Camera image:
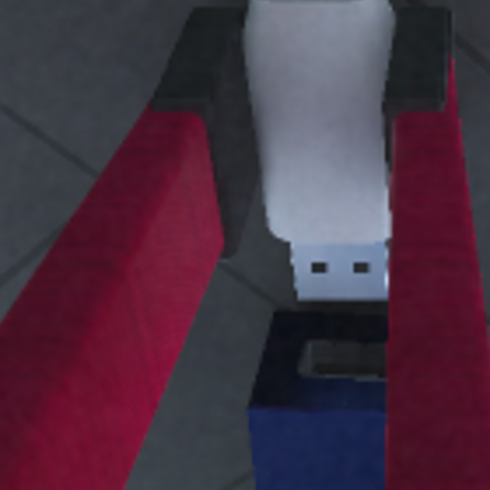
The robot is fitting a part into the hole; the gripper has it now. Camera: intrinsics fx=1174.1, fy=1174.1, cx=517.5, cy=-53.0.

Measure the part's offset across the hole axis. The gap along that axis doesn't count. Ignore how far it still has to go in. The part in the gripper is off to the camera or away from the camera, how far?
Away from the camera, 4.1 mm.
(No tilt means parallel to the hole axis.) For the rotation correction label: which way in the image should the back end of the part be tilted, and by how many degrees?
Right, 2°
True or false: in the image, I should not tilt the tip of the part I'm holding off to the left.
False
